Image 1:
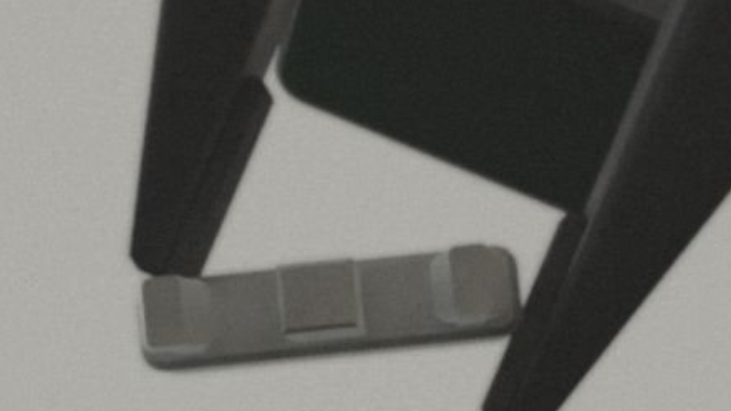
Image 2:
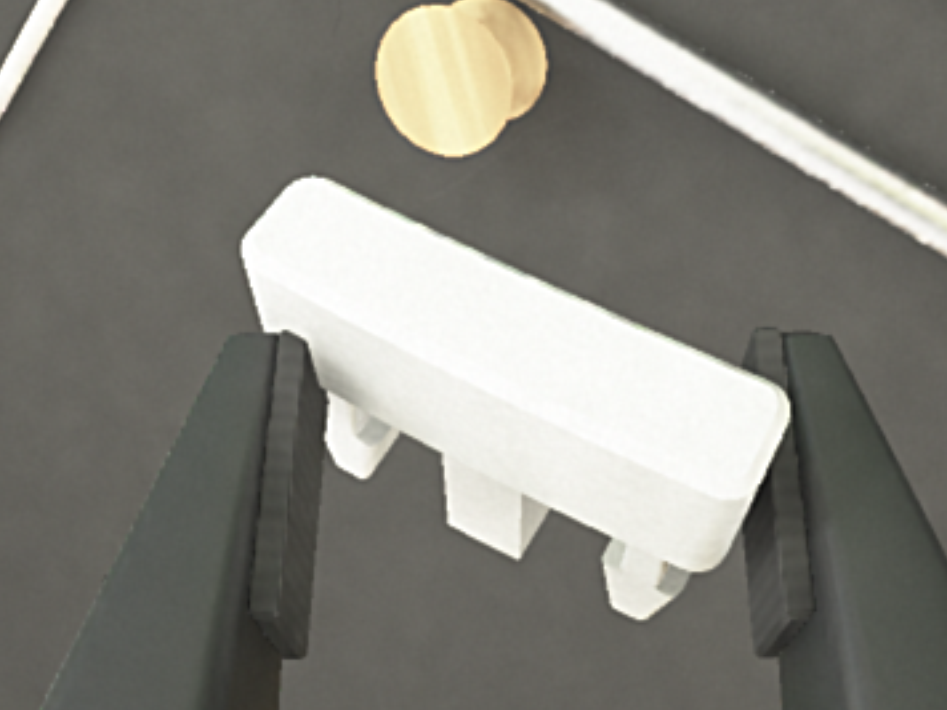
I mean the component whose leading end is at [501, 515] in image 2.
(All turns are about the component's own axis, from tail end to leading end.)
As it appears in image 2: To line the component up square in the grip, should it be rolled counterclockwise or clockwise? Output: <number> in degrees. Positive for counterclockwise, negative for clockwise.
29
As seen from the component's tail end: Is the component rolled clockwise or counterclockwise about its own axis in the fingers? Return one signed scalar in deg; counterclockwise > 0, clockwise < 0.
-29
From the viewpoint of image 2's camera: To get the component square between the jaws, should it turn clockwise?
no
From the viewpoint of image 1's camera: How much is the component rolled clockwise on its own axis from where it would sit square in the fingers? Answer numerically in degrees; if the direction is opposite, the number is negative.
-29
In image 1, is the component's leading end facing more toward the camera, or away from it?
toward
